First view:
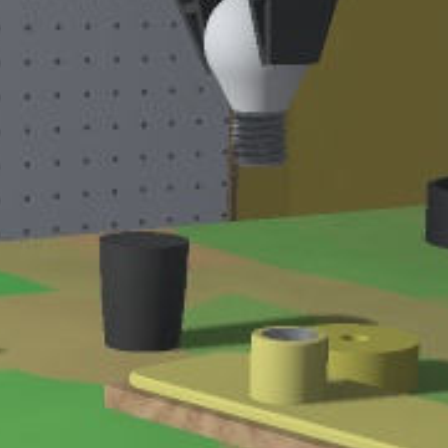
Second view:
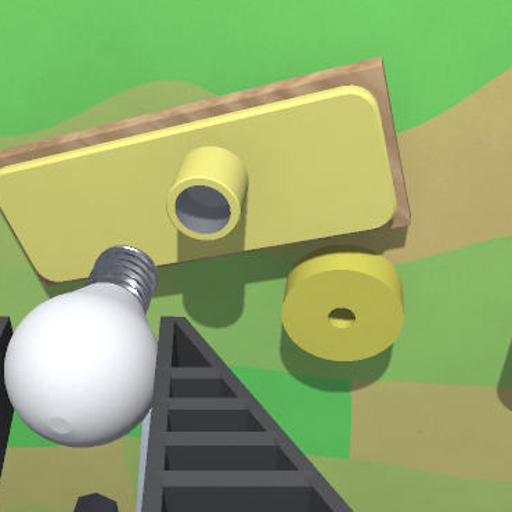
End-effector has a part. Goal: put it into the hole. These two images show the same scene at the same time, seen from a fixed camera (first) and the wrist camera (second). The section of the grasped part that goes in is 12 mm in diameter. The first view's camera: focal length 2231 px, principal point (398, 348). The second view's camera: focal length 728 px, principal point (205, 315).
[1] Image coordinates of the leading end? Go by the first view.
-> (260, 163)

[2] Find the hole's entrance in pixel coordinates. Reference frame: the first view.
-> (290, 334)

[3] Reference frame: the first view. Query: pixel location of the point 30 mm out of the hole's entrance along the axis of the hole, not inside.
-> (294, 204)

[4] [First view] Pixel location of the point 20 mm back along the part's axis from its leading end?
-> (259, 71)

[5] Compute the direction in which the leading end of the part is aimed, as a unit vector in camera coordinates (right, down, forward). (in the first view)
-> [-0.01, 0.97, 0.24]

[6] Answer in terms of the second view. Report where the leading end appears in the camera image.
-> (127, 271)

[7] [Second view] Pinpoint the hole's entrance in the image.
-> (202, 210)

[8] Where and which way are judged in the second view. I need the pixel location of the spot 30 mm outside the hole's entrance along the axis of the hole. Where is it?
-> (175, 290)

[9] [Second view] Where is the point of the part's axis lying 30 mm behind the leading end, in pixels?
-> (77, 385)

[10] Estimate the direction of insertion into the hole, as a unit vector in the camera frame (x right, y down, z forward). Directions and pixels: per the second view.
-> [0.18, -0.65, 0.74]

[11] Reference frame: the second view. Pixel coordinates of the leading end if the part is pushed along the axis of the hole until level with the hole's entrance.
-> (174, 161)

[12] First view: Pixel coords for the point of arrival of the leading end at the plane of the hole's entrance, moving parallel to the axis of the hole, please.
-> (255, 344)

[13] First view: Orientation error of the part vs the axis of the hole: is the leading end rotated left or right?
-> right

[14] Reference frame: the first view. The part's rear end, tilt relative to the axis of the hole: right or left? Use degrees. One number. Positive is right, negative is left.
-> -2

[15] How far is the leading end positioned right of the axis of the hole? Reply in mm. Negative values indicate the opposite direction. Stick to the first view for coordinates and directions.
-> -8

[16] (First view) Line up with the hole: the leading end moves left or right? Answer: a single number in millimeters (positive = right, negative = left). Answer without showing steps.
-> 8

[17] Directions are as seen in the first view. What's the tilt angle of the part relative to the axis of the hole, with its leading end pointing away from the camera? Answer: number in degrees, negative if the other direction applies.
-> 1

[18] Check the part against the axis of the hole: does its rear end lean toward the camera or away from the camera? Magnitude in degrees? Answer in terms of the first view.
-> toward, 1 degree

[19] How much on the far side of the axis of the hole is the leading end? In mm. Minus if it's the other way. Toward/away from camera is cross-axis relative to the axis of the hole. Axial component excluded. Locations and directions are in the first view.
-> -11
